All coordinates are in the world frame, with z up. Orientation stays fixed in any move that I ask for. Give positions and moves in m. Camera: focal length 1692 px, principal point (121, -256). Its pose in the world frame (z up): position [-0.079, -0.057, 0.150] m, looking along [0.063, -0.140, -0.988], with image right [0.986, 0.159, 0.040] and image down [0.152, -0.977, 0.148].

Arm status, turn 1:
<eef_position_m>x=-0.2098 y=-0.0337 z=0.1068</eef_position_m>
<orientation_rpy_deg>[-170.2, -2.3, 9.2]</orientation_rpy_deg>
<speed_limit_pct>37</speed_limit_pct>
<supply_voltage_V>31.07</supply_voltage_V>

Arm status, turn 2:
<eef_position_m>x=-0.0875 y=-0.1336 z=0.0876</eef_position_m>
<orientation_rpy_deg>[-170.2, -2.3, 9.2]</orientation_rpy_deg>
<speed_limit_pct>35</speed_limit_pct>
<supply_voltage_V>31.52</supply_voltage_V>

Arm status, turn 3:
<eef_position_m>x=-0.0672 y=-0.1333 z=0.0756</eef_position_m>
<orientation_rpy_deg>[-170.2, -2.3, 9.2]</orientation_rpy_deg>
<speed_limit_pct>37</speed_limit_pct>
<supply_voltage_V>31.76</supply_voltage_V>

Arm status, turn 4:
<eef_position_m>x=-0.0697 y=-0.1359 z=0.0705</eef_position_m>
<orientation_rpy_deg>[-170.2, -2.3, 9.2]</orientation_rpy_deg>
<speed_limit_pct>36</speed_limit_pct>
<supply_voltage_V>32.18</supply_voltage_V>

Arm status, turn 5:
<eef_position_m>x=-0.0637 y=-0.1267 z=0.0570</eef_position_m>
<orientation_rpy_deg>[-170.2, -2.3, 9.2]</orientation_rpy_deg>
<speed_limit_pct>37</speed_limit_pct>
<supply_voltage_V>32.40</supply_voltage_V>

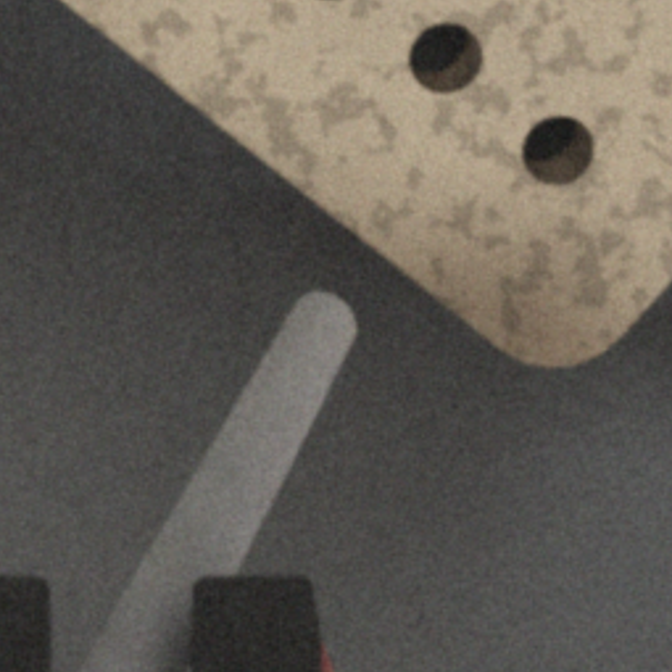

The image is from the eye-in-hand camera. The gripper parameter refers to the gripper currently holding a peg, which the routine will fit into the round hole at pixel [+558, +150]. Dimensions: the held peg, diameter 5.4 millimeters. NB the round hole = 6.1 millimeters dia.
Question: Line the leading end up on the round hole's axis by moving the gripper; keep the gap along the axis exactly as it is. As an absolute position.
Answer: x=-0.0465 y=-0.1104 z=0.0570

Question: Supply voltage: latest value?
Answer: 32.40 V

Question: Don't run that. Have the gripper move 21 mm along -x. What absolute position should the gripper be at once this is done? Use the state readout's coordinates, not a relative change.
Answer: x=-0.0847 y=-0.1267 z=0.0570
